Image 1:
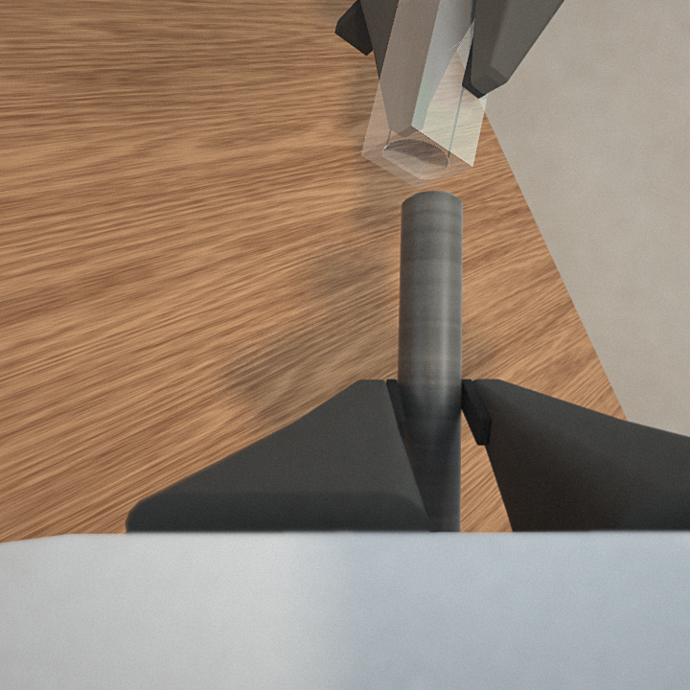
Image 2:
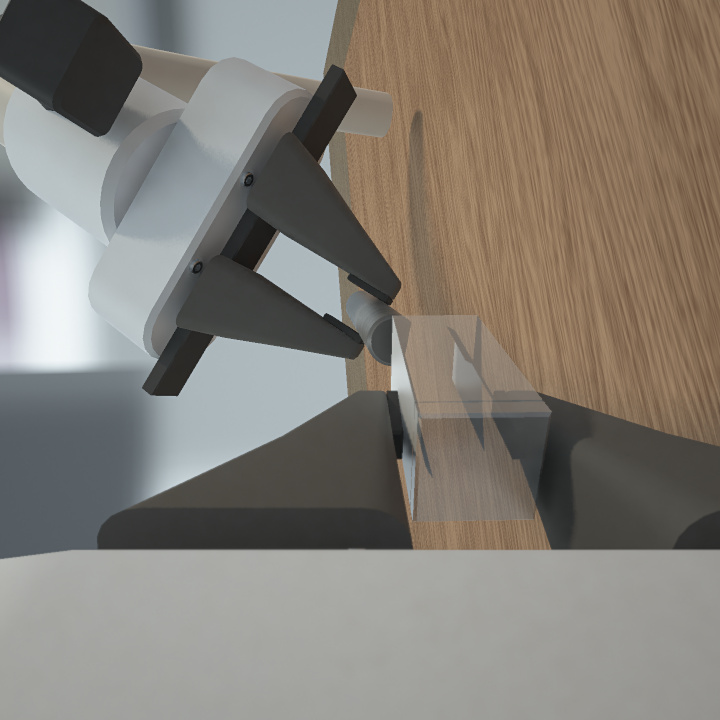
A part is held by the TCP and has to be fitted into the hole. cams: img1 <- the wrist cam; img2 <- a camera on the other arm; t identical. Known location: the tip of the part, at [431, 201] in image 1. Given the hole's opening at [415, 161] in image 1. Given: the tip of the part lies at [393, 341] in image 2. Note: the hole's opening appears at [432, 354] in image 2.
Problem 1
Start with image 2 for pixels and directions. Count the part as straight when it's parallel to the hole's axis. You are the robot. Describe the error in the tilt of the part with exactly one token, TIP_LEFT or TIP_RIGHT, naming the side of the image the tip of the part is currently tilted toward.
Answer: TIP_RIGHT

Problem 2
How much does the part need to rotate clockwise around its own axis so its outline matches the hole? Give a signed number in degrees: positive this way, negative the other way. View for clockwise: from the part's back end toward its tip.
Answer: +11

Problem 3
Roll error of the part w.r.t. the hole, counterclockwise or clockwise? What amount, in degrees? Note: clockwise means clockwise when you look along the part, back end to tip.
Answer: Counterclockwise, 11 degrees

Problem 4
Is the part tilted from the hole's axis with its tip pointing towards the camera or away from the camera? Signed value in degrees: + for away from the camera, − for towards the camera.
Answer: -8

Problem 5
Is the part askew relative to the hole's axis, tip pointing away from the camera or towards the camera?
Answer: Towards
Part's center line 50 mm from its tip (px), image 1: [428, 433]
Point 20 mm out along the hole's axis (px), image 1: [397, 240]
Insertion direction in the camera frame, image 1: [0.23, -0.96, 0.14]
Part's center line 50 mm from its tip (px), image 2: [370, 316]
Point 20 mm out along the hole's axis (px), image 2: [421, 326]
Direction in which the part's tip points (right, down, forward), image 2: [0.10, 0.21, -0.97]
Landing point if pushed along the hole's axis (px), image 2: [397, 359]
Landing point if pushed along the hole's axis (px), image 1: [442, 151]
